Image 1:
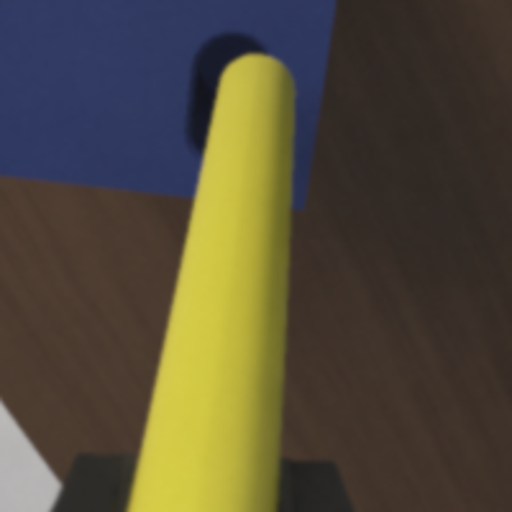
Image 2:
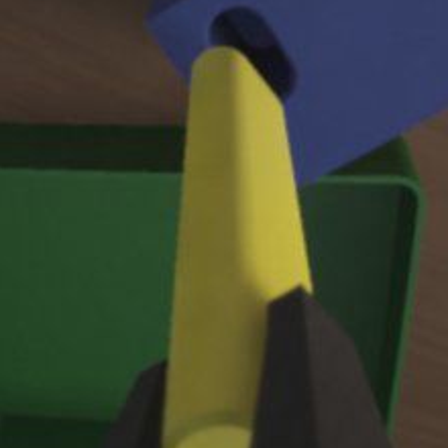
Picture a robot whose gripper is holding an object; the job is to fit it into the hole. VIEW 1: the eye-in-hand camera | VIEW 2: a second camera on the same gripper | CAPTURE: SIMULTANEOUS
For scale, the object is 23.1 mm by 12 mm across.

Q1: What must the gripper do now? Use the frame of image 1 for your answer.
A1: Tilt the object's rear end 3° right, pivoting on its tip. Turn it 5° clockwise, as seen from its rear end. Shift the object 4.4 mm left and 1.3 mm away from the camera. Then guide it straight in.
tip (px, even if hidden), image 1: (256, 120)
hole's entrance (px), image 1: (230, 103)
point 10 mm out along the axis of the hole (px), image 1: (229, 125)
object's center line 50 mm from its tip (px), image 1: (237, 274)
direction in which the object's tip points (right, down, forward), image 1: [0.11, -0.42, 0.90]
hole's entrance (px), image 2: (250, 57)
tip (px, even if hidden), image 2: (237, 92)
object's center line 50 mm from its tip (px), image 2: (243, 210)
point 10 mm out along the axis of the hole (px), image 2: (250, 74)
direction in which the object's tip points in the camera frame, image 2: [0.00, -0.38, 0.93]
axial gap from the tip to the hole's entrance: 10.9 mm
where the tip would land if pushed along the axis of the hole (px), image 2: (238, 73)
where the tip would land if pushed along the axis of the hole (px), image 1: (256, 96)
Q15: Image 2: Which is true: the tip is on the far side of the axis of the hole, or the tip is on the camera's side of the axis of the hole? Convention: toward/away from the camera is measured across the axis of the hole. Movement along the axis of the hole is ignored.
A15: far side
